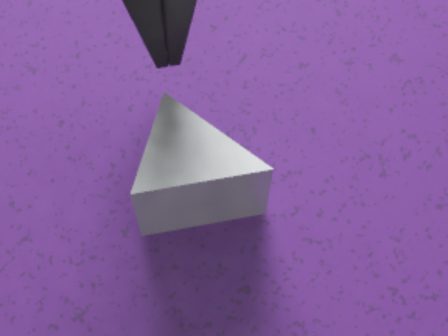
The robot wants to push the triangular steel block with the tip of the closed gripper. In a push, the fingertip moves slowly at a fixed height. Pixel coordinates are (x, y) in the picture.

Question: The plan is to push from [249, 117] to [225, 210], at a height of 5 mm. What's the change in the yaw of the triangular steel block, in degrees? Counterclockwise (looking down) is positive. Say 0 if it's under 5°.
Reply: -40

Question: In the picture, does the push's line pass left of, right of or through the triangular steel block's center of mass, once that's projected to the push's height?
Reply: Right of it

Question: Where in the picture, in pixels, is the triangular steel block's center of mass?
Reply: [190, 175]

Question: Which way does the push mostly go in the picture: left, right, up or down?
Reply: down
